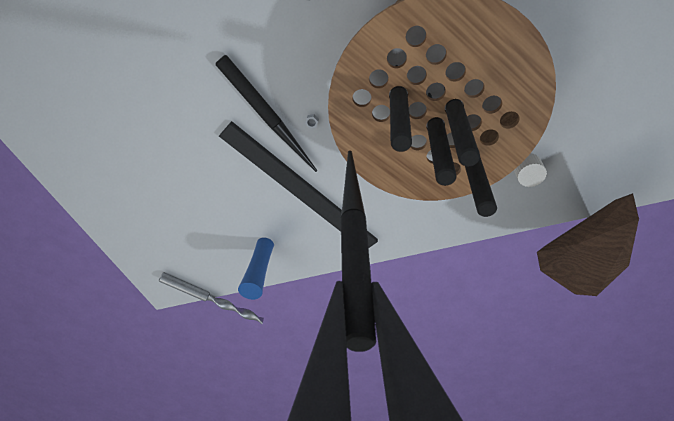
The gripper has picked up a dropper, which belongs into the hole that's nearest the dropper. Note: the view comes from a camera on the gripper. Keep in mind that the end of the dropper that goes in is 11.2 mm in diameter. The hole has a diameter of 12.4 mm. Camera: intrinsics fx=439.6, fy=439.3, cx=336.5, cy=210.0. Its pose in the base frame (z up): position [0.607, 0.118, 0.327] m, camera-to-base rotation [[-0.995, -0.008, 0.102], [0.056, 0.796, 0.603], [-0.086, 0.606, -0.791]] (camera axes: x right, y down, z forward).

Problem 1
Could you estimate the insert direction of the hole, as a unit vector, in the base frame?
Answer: [0.00, 0.00, -1.00]
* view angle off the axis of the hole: 23 deg

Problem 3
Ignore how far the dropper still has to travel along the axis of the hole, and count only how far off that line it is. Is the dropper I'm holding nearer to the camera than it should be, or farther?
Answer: It's farther than it should be.

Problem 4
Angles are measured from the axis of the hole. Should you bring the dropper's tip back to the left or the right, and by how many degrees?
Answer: The right, 6°

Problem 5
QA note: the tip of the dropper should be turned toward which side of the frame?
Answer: Right
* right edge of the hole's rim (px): (371, 99)

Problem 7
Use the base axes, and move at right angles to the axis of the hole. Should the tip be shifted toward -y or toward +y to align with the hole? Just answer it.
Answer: -y
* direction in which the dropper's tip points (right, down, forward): [-0.01, -0.65, 0.76]
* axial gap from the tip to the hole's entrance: 6.47 cm
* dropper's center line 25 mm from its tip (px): (351, 179)

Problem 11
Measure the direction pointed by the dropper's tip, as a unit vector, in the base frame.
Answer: [0.09, -0.06, -0.99]

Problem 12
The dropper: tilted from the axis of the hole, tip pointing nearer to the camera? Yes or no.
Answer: yes
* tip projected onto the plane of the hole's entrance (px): (356, 102)

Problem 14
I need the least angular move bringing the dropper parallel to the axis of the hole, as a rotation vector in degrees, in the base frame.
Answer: [4, 5, 0]
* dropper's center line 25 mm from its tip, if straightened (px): (346, 177)
